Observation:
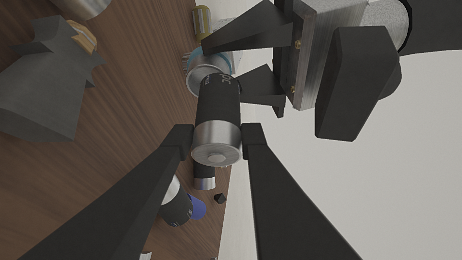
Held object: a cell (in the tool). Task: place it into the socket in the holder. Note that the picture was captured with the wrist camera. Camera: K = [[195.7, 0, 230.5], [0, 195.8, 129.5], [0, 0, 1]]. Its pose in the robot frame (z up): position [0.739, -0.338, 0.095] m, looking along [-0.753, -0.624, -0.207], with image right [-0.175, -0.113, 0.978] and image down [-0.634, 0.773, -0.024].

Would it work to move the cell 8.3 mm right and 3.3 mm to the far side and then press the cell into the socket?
Not yet. That move goes the wrong way. Swing the cell's rear end 5 deg to the near side, pivoting on its tip. Move the cell 8.3 mm left and 3.3 mm to the far side. Then guide it straight in.
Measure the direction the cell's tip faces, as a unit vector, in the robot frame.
[0.09, -0.99, -0.10]
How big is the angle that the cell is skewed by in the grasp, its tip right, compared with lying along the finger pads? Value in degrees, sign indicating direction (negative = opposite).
0
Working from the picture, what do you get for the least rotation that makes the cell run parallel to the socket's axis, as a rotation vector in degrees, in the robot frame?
[0, 1, -5]
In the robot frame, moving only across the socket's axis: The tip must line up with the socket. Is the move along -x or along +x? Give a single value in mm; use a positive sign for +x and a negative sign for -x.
-0.4
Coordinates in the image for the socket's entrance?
[207, 84]
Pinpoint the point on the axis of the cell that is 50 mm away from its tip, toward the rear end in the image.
[216, 156]
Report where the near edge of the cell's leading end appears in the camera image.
[222, 72]
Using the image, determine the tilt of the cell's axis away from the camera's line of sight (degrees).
43 deg
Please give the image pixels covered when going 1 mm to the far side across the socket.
1.2
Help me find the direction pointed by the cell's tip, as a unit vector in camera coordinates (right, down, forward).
[0.00, -0.82, 0.57]
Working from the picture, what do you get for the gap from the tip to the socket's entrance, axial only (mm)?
6.6 mm
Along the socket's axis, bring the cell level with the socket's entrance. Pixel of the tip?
[220, 82]
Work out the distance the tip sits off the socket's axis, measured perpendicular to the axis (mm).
8.9 mm
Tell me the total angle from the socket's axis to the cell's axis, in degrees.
5 deg
